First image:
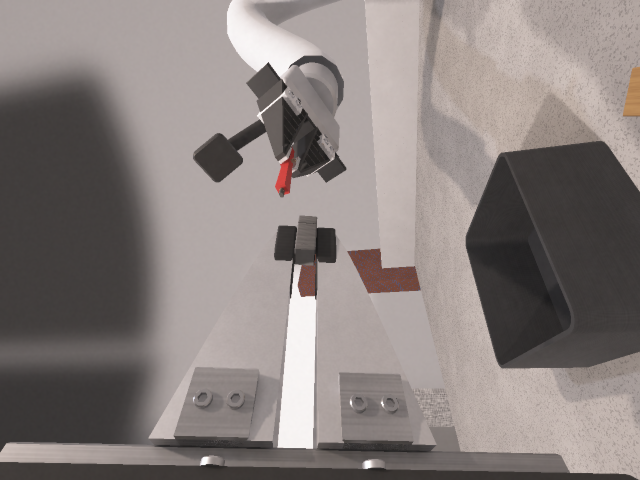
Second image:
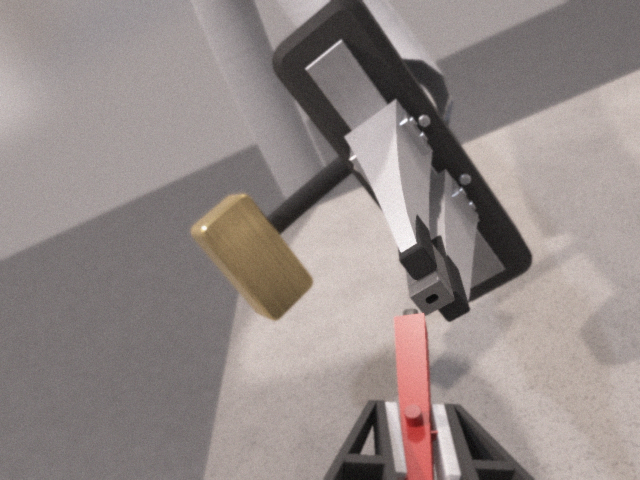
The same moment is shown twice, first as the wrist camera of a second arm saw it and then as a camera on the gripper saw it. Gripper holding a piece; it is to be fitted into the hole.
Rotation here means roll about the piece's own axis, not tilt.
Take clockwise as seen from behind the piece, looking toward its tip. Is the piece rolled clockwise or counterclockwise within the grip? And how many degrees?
Counterclockwise, 17.0 degrees
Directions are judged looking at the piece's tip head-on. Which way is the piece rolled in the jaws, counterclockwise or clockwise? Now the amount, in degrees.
Clockwise, 17.0 degrees
